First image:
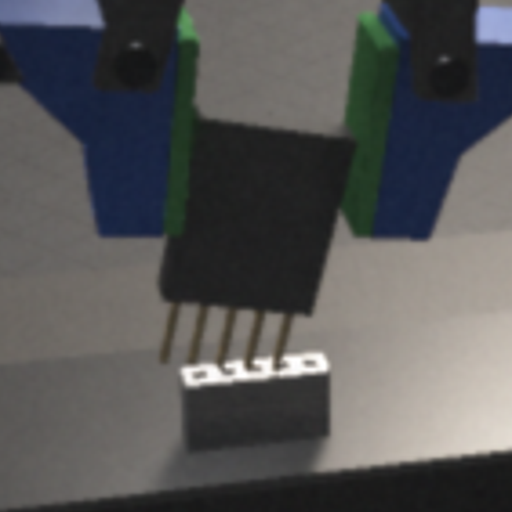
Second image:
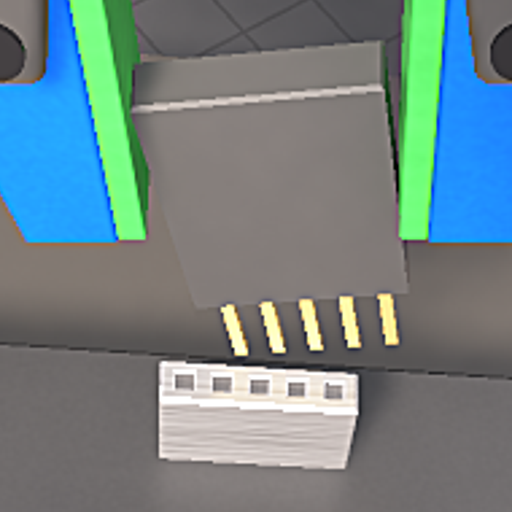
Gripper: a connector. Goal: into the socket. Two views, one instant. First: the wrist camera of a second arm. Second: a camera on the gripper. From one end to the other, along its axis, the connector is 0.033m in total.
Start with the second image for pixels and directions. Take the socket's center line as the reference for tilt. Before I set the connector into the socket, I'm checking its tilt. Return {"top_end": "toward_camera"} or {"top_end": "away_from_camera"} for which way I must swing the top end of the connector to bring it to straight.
{"top_end": "away_from_camera"}
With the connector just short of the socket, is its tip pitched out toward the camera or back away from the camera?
Back away from the camera
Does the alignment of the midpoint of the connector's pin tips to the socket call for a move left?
Yes
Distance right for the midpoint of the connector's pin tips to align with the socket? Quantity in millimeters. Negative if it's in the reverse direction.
-5
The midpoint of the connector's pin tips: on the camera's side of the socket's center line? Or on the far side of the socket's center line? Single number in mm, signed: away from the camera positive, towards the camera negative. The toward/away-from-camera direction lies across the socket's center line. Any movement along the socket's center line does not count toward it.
3
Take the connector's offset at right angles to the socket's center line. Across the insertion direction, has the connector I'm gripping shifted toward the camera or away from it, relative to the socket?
It has shifted away from the camera.
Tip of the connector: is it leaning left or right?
Right.
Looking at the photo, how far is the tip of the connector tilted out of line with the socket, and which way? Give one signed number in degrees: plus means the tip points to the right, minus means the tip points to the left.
13°
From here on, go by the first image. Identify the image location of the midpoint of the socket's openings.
[255, 368]
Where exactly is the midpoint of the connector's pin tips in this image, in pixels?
[219, 366]
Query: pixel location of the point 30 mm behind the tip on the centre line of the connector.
[271, 143]
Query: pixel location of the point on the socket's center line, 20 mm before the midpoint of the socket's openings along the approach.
[253, 227]
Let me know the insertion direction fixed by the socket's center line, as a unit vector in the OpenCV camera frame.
[-0.01, 0.85, 0.53]
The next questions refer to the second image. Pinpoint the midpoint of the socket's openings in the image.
[260, 385]
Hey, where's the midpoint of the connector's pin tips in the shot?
[316, 343]
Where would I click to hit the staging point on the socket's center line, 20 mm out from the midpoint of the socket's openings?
[275, 242]
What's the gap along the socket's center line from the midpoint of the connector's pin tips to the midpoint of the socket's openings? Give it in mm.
3 mm
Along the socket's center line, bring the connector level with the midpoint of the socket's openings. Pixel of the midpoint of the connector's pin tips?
[313, 361]
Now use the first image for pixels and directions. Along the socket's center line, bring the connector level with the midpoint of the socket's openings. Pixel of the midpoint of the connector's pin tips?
[219, 385]
